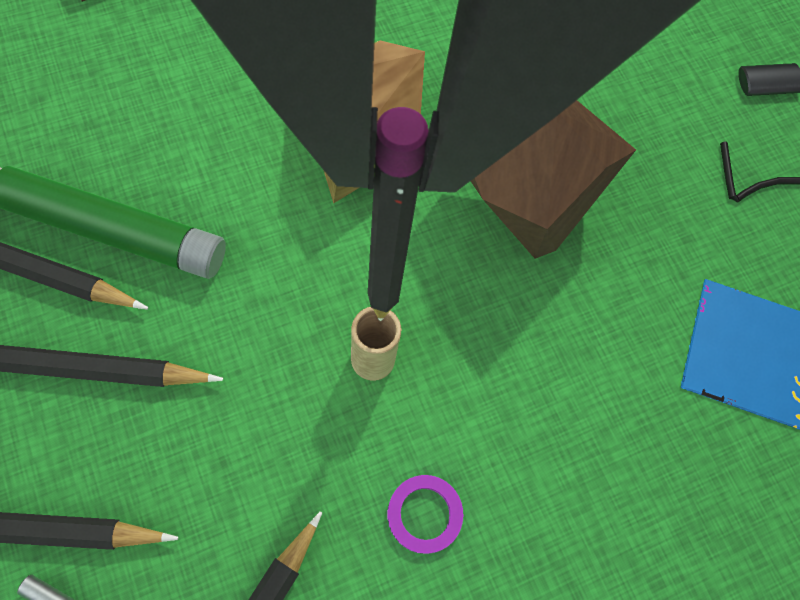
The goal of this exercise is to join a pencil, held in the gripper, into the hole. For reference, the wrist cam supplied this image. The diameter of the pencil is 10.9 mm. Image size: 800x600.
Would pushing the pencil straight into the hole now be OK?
Yes. It's lined up and straight, so guide it straight in.
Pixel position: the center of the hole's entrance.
x=376, y=329
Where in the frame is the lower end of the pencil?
x=380, y=319
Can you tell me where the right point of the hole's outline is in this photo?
x=396, y=331
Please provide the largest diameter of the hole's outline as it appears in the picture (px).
40
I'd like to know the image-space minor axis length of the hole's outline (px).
38
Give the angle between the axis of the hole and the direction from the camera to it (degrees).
18
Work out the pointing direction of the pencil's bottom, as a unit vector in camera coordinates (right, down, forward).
[-0.06, 0.34, 0.94]
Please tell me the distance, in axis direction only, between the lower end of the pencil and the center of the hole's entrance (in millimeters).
8.6
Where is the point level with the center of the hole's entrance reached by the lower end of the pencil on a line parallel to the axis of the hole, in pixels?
x=379, y=326
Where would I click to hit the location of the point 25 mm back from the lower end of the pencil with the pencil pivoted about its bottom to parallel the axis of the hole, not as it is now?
x=383, y=295
